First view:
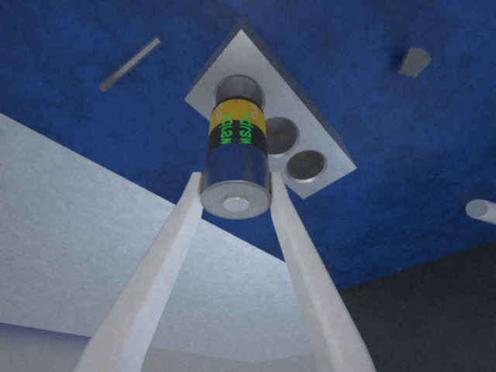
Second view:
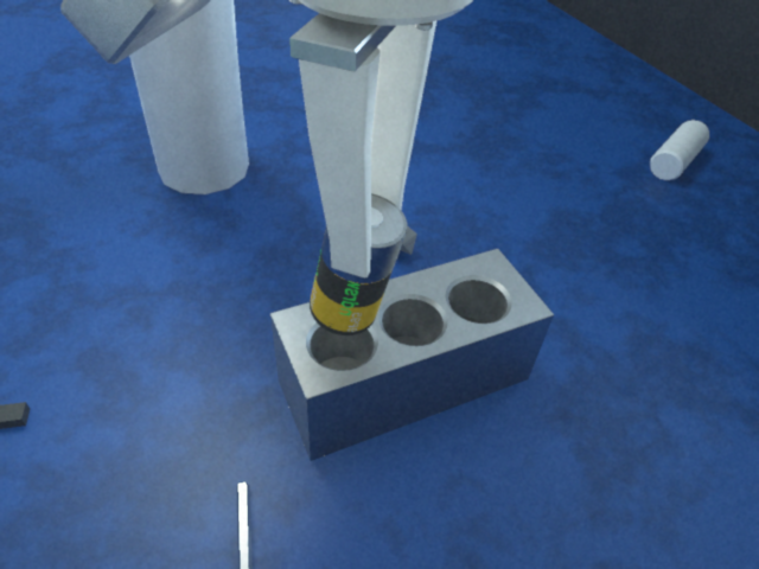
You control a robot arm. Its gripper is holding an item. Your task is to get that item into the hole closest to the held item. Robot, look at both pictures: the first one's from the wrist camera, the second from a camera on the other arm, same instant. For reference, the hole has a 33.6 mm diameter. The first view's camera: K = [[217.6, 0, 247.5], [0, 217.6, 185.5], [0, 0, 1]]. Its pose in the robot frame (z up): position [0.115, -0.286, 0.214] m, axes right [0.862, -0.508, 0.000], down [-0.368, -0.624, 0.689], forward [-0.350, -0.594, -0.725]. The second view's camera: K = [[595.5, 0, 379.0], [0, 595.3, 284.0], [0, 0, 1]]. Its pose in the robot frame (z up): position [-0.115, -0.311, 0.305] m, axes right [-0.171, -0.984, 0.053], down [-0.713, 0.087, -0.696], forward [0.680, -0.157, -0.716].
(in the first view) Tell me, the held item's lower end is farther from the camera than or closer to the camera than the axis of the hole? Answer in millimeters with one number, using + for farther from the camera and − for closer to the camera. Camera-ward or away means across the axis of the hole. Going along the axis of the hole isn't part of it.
0.2
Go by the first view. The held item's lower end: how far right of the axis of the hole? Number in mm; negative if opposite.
0.1
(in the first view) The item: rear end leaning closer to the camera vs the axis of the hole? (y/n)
No
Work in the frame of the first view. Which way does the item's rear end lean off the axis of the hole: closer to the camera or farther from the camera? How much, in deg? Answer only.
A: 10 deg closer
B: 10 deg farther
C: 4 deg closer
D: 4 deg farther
B
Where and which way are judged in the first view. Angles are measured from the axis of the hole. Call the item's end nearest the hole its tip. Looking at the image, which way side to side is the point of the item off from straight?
Left
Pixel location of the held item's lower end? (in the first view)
(237,119)
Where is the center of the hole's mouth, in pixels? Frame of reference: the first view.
(238,102)
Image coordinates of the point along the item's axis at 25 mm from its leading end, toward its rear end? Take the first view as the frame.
(237,147)
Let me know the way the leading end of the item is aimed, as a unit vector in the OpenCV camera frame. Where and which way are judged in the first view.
[-0.01, -0.81, 0.59]
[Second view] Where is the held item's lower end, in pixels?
(342,308)
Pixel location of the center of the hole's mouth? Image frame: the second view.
(342,341)
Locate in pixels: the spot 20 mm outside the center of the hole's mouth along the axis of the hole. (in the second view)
(342,316)
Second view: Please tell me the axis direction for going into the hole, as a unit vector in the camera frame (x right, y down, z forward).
[-0.05, 0.70, 0.72]
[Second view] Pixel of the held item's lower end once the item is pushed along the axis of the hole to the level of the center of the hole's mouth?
(342,341)
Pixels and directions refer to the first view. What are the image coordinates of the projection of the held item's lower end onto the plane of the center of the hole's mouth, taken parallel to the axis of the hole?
(239,103)
